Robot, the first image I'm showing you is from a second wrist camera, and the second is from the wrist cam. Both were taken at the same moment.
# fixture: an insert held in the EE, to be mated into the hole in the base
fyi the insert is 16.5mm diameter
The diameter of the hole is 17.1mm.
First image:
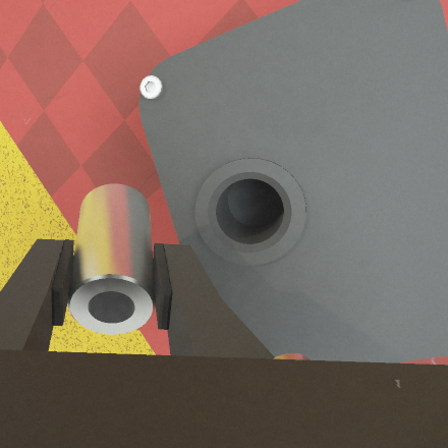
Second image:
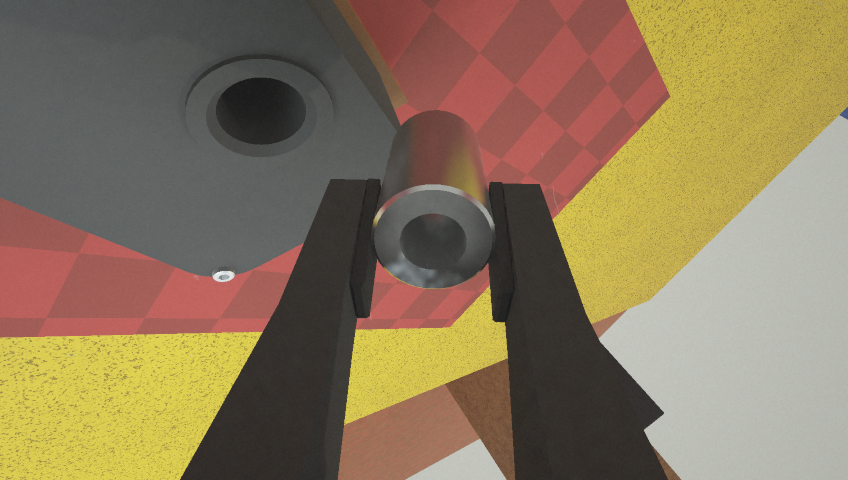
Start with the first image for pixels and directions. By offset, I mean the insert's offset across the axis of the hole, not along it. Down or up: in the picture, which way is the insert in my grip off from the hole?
up
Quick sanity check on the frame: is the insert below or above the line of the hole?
Above
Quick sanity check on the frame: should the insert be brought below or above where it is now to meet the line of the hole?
Below
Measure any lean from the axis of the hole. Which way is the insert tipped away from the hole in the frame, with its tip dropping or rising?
rising
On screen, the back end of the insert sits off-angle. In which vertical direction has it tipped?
Down
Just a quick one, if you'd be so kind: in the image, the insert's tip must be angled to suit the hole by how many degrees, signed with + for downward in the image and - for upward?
+27°
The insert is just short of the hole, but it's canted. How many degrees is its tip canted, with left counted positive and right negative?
+17°
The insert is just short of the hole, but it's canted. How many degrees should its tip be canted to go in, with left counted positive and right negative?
-17°
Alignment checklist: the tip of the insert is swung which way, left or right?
left
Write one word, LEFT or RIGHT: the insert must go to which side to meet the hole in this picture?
RIGHT
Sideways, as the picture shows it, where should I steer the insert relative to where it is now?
Further right
